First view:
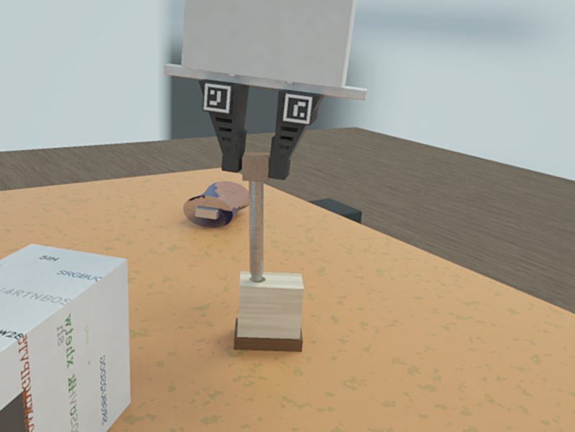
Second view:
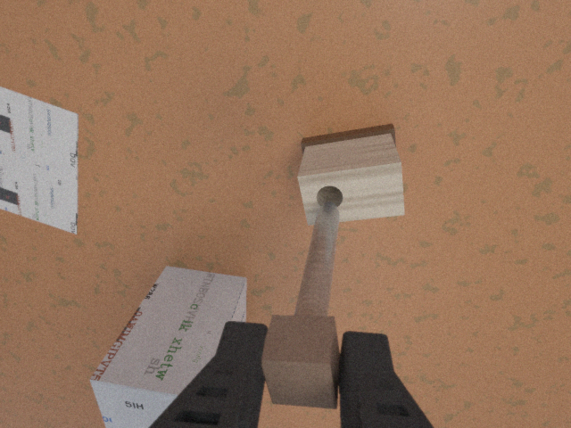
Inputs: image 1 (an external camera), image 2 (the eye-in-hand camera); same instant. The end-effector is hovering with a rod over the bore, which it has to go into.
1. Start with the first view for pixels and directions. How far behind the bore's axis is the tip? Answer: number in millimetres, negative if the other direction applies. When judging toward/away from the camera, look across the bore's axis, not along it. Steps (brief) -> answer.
The first view: tip at (256, 278), bore at (257, 279)
The second view: tip at (329, 207), bore at (329, 197)
Let g be the gap along the axis, d the offset away from the first view's camera, and s the offset to the right in the first view
s ≈ -0.5 mm
In the first view it looks 0.2 mm out along the axis: 0.91 g + 0.41 d = 0.2
In the second view it looks 4.3 mm out along the axis: 0.46 g - 0.87 d - 0.17 s = 4.3
Solving: g = 1.9 mm, d = -3.8 mm
Answer: -3.8
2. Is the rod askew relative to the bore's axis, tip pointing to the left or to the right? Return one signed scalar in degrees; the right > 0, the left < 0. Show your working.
Tip at (256, 278)
50 mm back along its center line: (256, 205)
If it were straight, that would be at (260, 205)
The difference has a component of 4.2 px to the left
At about 1.59 px/mm, that's 4.2 / 1.59 = 2.6 mm
Its rear end leans asin(2.6 / 50) = 3° that way, so its tip points to the right
Answer: 3
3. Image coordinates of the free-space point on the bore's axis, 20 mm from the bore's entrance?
(259, 250)
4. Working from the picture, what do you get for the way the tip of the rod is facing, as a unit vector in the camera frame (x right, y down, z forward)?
[-0.01, 0.95, 0.31]
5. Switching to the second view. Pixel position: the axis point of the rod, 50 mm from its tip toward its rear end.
(315, 289)
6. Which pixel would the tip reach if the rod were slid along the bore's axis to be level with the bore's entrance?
(329, 205)
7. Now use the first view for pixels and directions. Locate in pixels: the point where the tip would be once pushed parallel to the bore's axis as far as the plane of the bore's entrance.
(256, 281)
